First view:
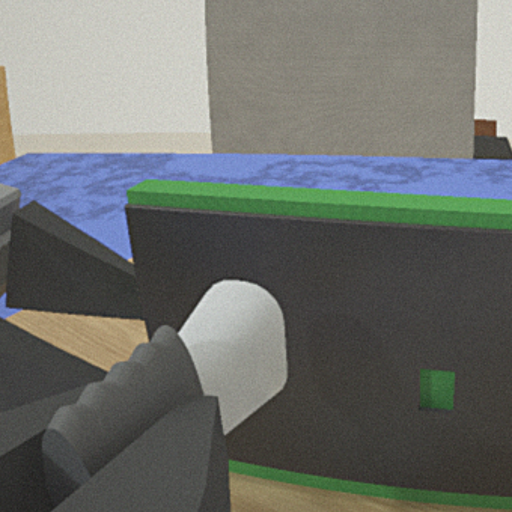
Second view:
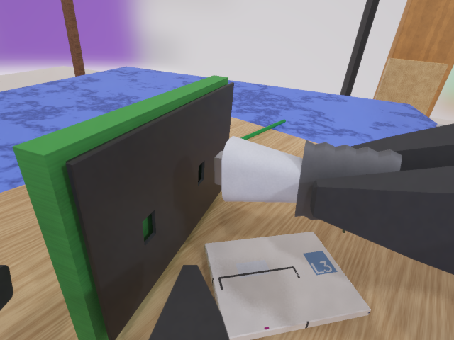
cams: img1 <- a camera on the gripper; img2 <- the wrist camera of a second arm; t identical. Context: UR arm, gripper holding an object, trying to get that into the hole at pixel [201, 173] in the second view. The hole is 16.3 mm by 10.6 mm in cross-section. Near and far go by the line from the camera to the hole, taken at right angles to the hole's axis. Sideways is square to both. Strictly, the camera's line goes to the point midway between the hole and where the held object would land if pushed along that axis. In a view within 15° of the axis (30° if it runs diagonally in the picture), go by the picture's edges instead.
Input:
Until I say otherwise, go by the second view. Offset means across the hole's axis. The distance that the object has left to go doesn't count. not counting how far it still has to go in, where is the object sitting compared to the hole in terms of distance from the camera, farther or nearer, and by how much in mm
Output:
nearer, 54.9 mm

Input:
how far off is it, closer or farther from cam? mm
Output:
closer, 54.9 mm

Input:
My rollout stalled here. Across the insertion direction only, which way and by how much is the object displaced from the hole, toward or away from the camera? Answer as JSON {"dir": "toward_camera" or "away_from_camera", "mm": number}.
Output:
{"dir": "toward_camera", "mm": 54.9}

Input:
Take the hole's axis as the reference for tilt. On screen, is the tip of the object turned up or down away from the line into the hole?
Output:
down

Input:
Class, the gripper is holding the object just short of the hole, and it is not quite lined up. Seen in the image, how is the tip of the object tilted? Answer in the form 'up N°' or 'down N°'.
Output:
down 4°

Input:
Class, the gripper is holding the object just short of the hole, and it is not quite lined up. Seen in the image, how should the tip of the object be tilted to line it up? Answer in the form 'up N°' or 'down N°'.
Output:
up 4°

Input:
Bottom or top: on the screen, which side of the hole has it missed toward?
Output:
top

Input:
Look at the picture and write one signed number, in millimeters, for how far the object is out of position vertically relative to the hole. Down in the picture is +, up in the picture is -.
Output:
-5.6 mm

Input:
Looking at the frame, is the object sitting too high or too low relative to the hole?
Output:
Too high

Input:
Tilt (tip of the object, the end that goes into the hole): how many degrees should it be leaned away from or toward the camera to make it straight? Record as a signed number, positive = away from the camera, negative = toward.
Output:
-3°

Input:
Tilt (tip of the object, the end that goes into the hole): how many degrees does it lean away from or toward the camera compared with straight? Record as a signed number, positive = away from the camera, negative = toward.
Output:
3°

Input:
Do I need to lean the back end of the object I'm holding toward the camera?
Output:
No.
